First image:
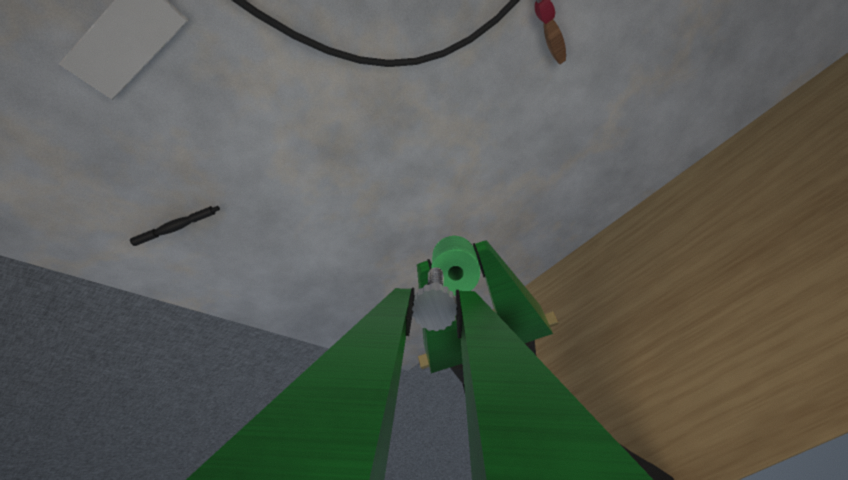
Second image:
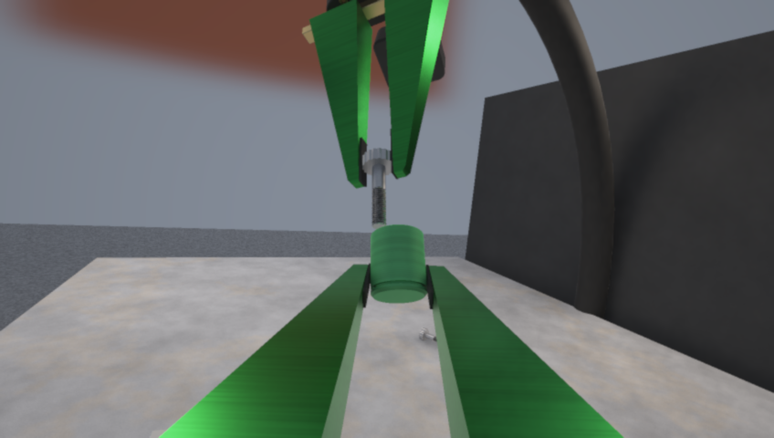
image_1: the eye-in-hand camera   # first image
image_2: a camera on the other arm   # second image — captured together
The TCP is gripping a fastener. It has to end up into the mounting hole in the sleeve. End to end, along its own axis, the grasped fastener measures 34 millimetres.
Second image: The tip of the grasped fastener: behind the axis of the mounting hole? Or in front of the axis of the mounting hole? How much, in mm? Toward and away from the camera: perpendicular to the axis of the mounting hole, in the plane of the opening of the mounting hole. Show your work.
The second image: tip at (379, 226), mounting hole at (397, 235)
The first image: tip at (435, 274), mounting hole at (455, 273)
Let g be the gap along the axis, d the offset away from the second image's camera, and s the offset to the right in the second image
s ≈ -7.0 mm
In the second image it looks 3.7 mm out along the axis: 0.91 g - 0.41 d - 0.01 s = 3.7
In the first image it looks -0.4 mm out along the axis: 0.34 g - 0.91 d - 0.23 s = -0.4
Solving: g = 6.0 mm, d = 4.4 mm
Final answer: Behind, 4.4 mm
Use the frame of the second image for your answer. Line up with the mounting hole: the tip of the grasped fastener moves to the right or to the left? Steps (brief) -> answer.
Tip at (379, 226), mounting hole at (397, 235)
Gap along the axis ≈ 6.0 mm
Pushed straight in, it lands at (379, 240)
Its miss has a component of 17.9 px to the left
Scale that way ≈ 2.57 px/mm
Offset = 17.9 / 2.57 = 7.0 mm
Final answer: Right
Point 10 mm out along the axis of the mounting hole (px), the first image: (456, 282)
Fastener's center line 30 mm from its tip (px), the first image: (434, 305)
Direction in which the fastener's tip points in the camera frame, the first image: [0.04, -0.26, 0.97]
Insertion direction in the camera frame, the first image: [0.04, -0.26, 0.97]
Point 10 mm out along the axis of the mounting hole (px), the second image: (396, 212)
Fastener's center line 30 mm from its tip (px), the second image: (378, 165)
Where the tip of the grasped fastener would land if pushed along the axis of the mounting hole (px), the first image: (436, 269)
